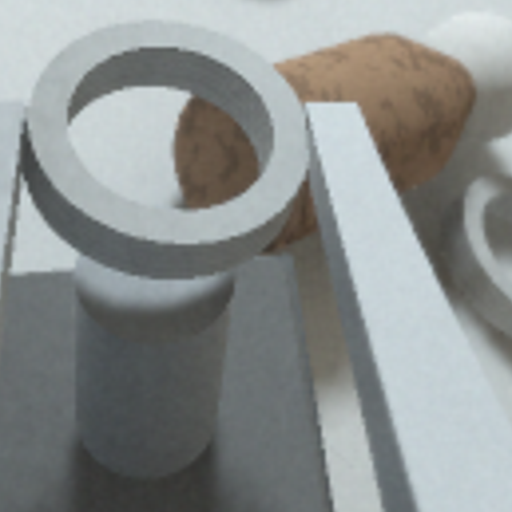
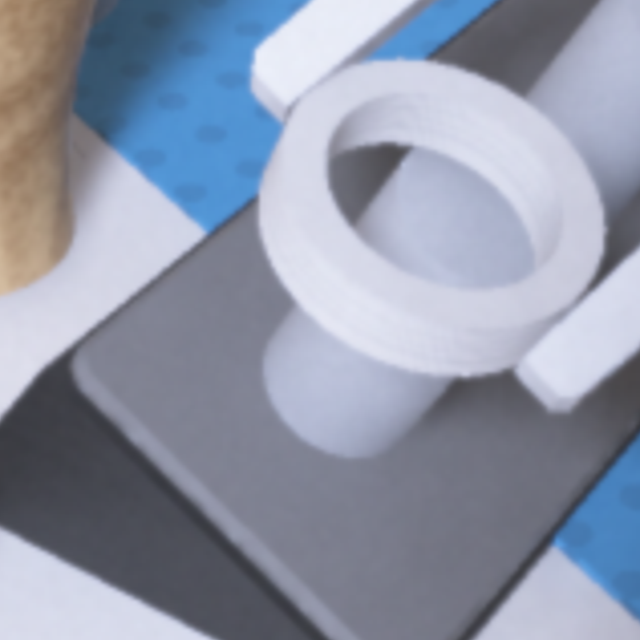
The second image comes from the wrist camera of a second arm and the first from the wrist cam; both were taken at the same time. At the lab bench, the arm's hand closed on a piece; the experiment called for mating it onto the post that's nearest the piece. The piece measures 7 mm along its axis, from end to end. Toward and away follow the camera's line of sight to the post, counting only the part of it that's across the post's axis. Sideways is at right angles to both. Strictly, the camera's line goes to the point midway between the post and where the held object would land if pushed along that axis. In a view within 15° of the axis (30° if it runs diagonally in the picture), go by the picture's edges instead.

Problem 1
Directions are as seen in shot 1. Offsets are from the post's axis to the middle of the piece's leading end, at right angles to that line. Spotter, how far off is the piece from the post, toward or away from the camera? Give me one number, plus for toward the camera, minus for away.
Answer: -11.1 mm

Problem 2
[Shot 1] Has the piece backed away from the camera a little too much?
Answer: Yes

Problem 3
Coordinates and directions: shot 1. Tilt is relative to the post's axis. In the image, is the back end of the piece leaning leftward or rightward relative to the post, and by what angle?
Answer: Rightward, 7°

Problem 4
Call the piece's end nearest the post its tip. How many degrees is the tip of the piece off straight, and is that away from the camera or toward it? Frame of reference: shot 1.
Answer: 2°, toward the camera
